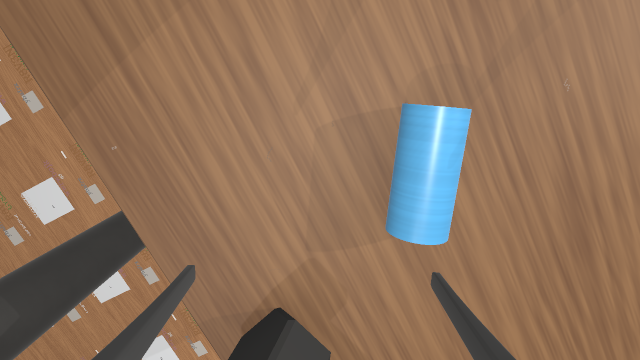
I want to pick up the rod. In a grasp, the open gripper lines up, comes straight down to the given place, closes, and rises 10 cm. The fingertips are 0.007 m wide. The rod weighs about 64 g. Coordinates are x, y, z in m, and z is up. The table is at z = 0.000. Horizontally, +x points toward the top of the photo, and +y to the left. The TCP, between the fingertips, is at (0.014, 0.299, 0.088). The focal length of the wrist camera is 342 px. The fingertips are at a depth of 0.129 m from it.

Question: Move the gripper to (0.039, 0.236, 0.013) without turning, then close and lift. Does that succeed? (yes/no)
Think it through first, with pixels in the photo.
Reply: Open fingertips: (347, 167) and (502, 172)
Their height above the table: 0.013 m
Way in: clear.
The fingers overlap it by 0.023 m from their tips.
Width at the pads: 0.035 m
Once gripped, the pads press on it head-on.
Weight: about 64 g
Center of mass: (425, 171), 0.000 m horizontally from the middle of where it's gripped
The pads can hold that.
Answer: yes

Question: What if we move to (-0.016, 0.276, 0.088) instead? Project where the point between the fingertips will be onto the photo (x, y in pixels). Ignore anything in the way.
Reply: (372, 344)

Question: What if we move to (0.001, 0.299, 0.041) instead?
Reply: (315, 252)

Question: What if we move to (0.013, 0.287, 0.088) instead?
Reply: (345, 278)

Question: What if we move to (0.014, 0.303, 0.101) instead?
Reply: (300, 295)

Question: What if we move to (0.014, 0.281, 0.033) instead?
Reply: (348, 224)

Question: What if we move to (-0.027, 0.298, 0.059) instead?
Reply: (317, 321)

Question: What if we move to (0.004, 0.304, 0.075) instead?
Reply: (302, 282)
